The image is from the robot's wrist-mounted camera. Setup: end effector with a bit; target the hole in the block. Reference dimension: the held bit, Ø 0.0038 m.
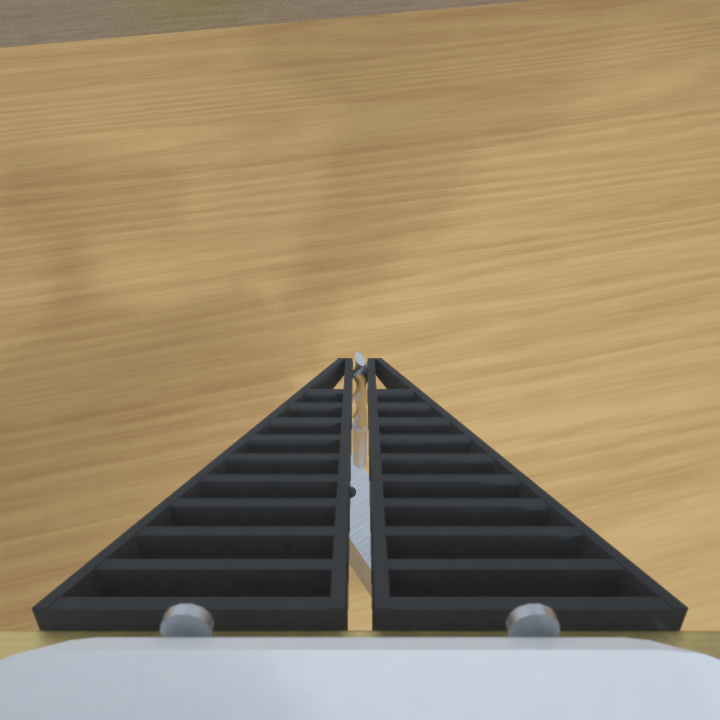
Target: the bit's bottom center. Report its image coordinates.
(359, 462)

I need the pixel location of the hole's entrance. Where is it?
(350, 492)

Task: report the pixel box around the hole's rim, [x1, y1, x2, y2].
[343, 486, 356, 497]

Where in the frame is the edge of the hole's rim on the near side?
(349, 497)

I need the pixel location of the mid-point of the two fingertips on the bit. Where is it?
(359, 365)

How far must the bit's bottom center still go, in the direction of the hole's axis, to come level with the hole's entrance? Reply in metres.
0.030 m

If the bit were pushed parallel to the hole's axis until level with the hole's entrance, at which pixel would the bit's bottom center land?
(357, 502)

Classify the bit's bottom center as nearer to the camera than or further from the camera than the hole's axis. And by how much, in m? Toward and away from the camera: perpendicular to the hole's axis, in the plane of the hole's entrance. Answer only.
Nearer, 0.003 m

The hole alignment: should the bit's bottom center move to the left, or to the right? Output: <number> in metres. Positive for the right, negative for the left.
-0.003

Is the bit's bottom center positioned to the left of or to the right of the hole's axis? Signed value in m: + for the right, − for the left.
0.003

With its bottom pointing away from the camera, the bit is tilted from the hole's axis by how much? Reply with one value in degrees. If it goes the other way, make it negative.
1

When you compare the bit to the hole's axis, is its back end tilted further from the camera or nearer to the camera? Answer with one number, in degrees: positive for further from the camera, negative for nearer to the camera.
-1
